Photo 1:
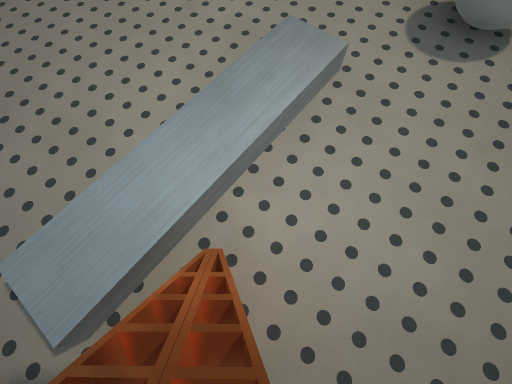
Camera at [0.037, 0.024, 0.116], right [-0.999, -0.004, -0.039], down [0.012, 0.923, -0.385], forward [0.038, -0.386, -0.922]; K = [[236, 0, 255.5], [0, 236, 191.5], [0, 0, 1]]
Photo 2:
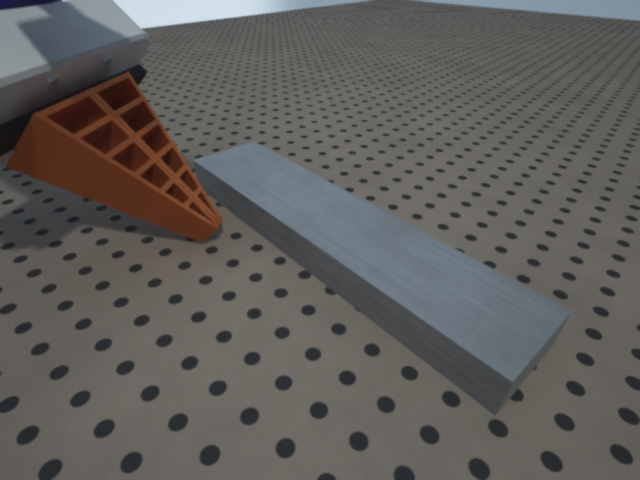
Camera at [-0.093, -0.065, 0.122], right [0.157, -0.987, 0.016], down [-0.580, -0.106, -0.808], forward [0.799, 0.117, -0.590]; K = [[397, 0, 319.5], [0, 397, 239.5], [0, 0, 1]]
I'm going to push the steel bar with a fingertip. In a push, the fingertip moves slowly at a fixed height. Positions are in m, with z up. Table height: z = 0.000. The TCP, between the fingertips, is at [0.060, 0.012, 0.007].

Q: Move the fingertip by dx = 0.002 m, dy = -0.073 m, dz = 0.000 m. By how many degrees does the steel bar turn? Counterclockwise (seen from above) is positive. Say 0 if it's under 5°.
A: 0

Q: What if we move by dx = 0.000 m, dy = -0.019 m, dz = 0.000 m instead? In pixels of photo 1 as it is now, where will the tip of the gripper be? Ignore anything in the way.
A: [217, 220]

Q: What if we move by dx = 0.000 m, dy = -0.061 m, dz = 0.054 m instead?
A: [195, 56]

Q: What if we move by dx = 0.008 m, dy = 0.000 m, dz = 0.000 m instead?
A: [196, 260]

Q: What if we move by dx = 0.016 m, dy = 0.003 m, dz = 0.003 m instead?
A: [177, 266]

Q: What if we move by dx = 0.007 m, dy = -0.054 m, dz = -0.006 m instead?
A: [210, 162]
